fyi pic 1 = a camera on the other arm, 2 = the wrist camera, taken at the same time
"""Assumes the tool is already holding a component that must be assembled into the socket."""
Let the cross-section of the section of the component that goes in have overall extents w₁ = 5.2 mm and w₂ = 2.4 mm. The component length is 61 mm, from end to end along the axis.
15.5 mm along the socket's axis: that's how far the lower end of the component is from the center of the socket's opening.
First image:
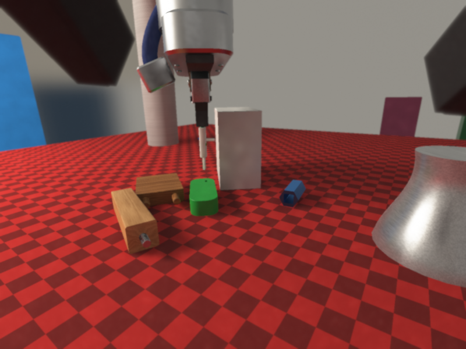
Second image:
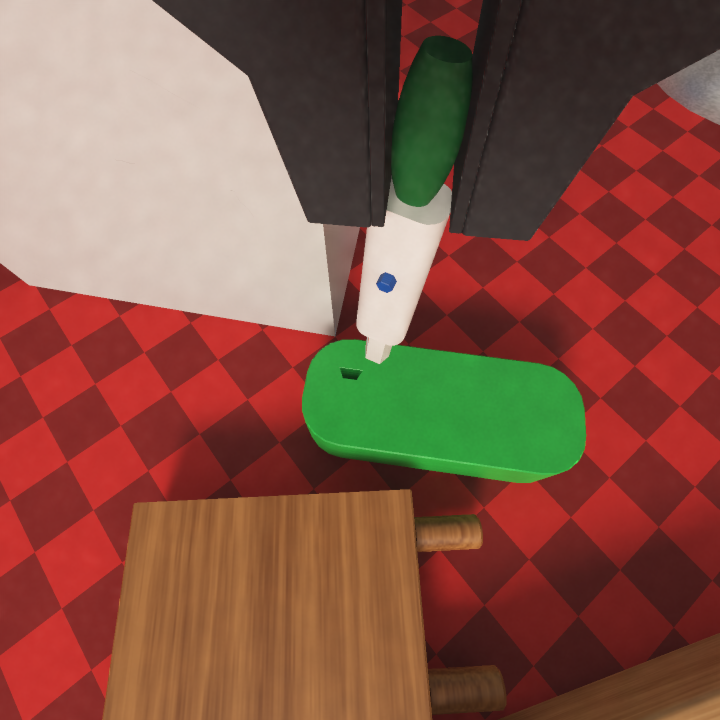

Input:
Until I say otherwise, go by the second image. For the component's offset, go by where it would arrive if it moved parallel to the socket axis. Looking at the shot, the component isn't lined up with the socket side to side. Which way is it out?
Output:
Right
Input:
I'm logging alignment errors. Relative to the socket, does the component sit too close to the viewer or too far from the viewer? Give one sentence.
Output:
It sits too close to the viewer.
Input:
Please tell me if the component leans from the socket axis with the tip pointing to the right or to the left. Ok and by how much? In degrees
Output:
Left, 3°
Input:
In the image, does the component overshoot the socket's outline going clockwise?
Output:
Yes.
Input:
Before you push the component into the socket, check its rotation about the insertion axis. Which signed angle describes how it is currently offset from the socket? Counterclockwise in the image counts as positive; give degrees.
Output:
-16°
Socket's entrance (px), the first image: (206, 181)
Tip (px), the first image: (204, 169)
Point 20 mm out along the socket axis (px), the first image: (205, 163)
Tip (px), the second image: (374, 356)
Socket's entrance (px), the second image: (350, 373)
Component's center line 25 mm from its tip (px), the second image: (389, 293)
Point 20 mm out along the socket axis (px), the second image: (348, 338)
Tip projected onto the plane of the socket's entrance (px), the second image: (372, 381)
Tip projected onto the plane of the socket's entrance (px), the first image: (205, 182)
